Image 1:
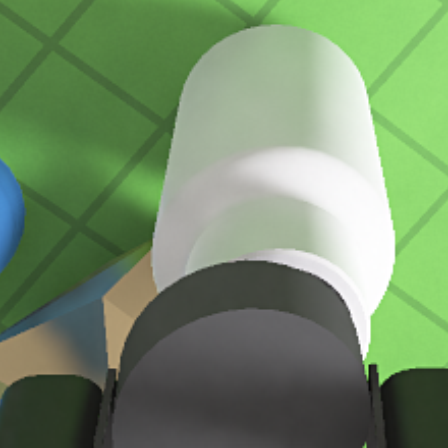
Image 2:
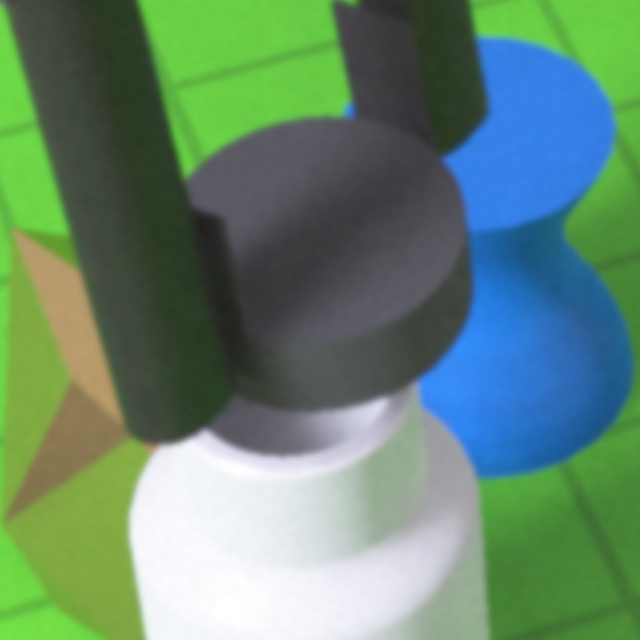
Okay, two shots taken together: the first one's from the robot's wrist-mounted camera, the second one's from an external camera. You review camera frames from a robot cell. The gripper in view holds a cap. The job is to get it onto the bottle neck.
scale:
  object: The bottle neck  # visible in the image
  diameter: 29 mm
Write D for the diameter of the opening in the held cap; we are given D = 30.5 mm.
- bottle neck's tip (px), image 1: (275, 337)
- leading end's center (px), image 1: (241, 366)
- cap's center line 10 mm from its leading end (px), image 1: (243, 412)
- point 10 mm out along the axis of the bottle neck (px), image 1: (275, 379)
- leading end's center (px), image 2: (325, 297)
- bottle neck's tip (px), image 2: (290, 378)
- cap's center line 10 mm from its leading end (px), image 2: (316, 238)
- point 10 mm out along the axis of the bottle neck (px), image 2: (283, 318)
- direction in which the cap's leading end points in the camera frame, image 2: [0.03, 0.70, 0.71]
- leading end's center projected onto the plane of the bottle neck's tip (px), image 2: (332, 359)
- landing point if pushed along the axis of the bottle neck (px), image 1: (243, 323)
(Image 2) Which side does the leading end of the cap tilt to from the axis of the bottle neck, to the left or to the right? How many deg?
right, 2°
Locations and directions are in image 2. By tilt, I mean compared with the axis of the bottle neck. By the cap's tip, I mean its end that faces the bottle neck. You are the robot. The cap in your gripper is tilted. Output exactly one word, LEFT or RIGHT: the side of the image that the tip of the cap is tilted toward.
RIGHT
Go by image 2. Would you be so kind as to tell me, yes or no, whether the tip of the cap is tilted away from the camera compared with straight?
Yes
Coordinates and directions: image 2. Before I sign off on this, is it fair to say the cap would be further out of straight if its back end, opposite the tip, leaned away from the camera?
No
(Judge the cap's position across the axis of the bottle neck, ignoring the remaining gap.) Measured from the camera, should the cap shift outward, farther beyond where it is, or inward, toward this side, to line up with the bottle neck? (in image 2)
Inward
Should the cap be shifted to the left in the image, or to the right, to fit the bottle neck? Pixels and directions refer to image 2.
It should be shifted to the left.
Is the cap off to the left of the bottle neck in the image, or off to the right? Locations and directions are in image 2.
It's off to the right.
